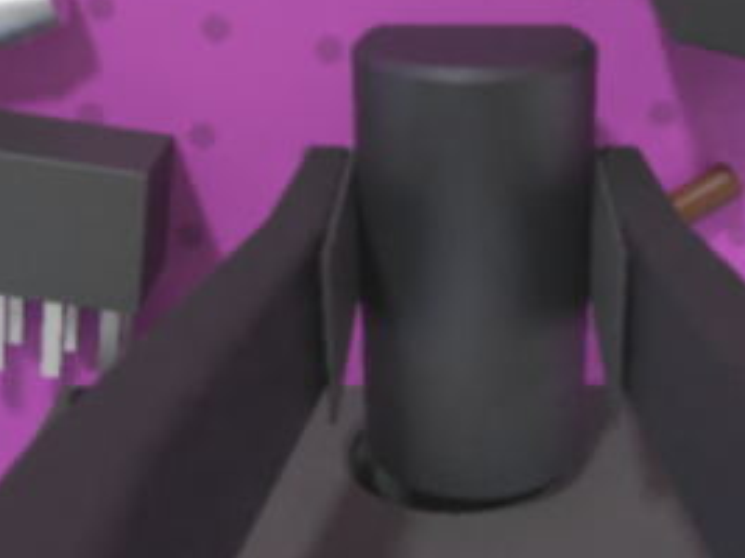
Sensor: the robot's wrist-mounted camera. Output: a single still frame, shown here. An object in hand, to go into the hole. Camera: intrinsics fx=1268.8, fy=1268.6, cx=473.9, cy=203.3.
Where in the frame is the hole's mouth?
(456, 445)

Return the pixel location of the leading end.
(474, 441)

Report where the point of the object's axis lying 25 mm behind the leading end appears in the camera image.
(474, 278)

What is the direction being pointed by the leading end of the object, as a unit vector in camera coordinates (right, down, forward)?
[0.00, 0.93, 0.37]

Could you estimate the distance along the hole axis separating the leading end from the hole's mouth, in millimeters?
3.1

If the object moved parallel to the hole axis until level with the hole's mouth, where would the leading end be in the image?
(474, 460)

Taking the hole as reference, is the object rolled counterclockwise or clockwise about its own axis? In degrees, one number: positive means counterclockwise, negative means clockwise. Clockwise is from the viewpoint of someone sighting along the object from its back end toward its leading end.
0.0

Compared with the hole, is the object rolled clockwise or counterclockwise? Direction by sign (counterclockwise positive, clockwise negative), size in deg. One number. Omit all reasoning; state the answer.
0.0

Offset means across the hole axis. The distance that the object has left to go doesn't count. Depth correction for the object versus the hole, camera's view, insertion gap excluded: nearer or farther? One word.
farther

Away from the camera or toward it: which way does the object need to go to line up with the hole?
away

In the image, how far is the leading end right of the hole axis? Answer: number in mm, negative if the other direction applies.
2.5

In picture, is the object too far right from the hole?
Yes
